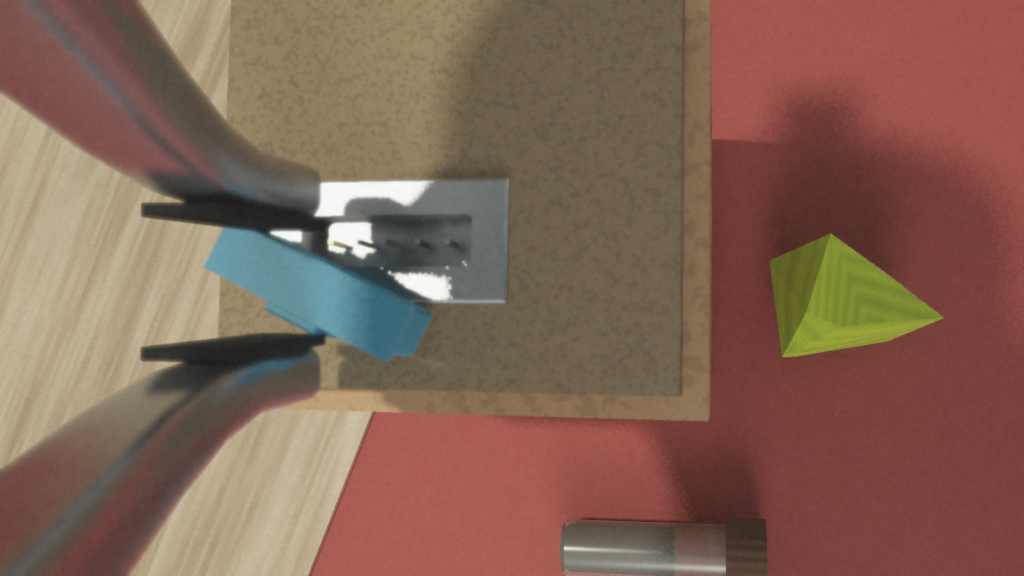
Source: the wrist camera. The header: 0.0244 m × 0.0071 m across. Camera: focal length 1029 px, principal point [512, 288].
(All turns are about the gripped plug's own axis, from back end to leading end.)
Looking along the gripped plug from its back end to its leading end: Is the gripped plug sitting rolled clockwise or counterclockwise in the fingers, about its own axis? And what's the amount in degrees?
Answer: Clockwise, 25.9°
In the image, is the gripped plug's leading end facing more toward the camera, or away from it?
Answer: Away
